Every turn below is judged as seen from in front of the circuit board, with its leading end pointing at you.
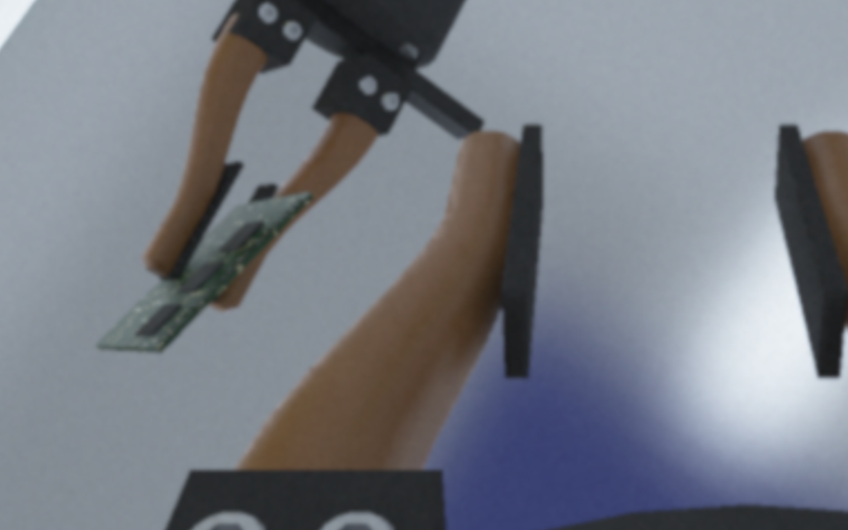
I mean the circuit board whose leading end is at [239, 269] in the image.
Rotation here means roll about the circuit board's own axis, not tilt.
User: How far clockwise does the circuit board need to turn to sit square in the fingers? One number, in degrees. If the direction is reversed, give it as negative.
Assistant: -16

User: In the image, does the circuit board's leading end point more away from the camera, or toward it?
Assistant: toward
